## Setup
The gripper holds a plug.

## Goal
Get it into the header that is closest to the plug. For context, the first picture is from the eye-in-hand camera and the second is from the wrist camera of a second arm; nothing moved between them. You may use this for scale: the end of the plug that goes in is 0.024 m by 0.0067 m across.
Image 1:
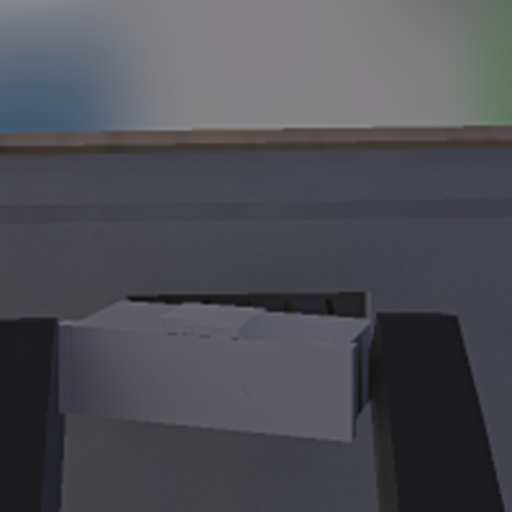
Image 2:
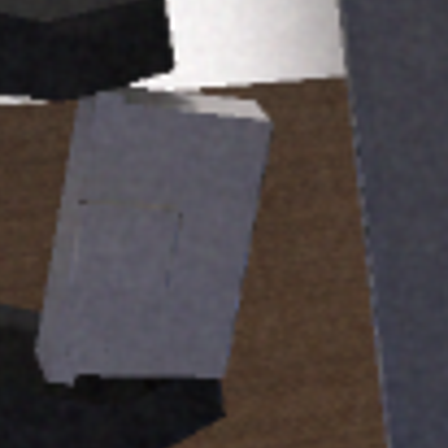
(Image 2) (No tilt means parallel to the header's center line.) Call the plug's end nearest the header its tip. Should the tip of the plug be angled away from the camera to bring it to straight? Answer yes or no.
no

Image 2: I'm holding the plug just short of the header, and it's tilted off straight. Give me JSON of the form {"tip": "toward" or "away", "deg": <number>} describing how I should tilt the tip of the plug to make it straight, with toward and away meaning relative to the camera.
{"tip": "toward", "deg": 18}

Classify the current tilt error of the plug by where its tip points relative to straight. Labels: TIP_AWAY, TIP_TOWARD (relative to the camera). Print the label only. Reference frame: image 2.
TIP_AWAY

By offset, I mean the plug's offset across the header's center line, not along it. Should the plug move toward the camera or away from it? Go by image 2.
away

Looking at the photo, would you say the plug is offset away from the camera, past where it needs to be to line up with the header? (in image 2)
No

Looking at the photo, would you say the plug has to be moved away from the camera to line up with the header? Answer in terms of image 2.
Yes

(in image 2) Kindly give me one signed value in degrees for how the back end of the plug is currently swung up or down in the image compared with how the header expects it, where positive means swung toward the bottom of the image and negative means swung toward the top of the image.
-11°
